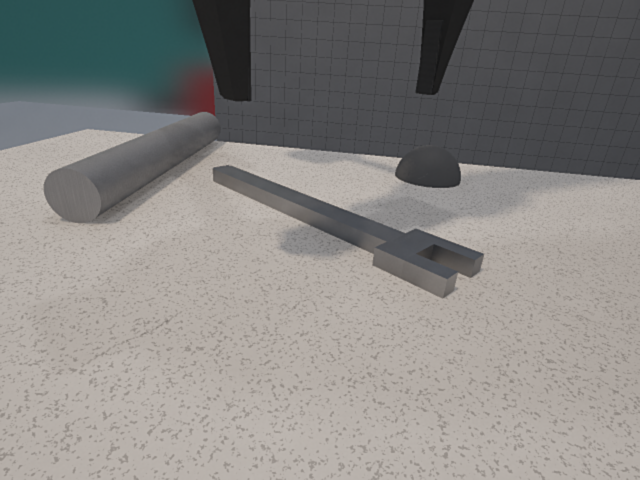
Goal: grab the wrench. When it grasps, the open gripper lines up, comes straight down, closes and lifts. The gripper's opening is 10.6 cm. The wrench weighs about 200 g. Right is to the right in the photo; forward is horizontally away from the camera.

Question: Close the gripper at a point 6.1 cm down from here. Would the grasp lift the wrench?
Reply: Yes
